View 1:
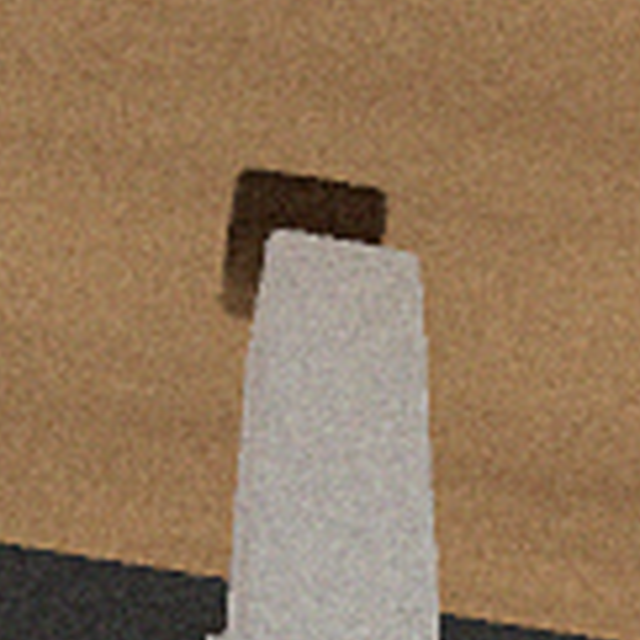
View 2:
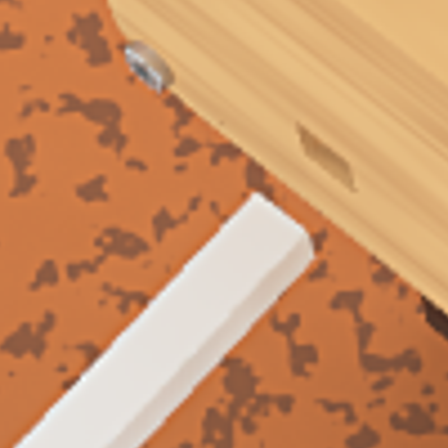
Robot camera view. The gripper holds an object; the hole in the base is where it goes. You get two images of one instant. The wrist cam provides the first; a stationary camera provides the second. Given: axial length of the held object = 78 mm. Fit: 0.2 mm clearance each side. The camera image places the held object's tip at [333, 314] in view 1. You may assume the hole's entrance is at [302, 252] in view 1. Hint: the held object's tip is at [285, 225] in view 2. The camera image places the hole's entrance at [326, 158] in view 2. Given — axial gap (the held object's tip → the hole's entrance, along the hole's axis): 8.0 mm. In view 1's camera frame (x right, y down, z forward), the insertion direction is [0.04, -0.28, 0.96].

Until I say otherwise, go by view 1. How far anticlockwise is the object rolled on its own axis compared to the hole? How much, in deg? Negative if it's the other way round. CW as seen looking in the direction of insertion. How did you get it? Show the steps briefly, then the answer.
Across its tip, its midline runs from [257, 301] to [409, 328]
Matched to the hole, that would run from [256, 303] to [409, 326]
So it's rolled about 1° clockwise
Final answer: -1

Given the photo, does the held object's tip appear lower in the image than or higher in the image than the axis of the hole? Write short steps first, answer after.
Tip at [333, 314], hole at [302, 252]
Gap along the axis ≈ 8.0 mm
Pushed straight in, it lands at [338, 269]
Its miss has a component of 17.2 px toward the bottom of the picture
Scale that way ≈ 20.21 px/mm
Offset = 17.2 / 20.21 = 0.9 mm
Final answer: lower

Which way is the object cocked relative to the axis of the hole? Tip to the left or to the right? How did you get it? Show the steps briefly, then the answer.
Tip at [333, 314]
30 mm back along its center line: [329, 541]
If it were straight, that would be at [309, 518]
The difference has a component of 19.9 px to the right
At about 25.09 px/mm, that's 19.9 / 25.09 = 0.8 mm
Its rear end leans asin(0.8 / 30) = 2° that way, so its tip points to the left
Final answer: left

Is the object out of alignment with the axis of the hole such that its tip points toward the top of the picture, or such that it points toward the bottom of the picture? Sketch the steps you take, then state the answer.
Tip at [333, 314]
30 mm back along its center line: [329, 541]
If it were straight, that would be at [309, 518]
The difference has a component of 23.5 px toward the bottom of the picture
At about 24.03 px/mm, that's 23.5 / 24.03 = 1.0 mm
Its rear end leans asin(1.0 / 30) = 2° that way, so its tip points toward the top of the picture
Final answer: up

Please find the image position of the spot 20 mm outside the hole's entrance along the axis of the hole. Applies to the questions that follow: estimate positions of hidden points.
[285, 369]

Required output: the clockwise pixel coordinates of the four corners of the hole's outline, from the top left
[237, 164], [392, 189], [367, 339], [214, 314]

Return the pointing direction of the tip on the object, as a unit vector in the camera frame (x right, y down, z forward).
[0.02, -0.31, 0.95]

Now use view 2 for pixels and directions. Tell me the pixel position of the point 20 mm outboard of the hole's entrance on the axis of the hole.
[187, 294]

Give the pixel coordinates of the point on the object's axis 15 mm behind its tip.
[184, 333]

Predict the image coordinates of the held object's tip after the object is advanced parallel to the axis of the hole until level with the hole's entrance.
[340, 171]
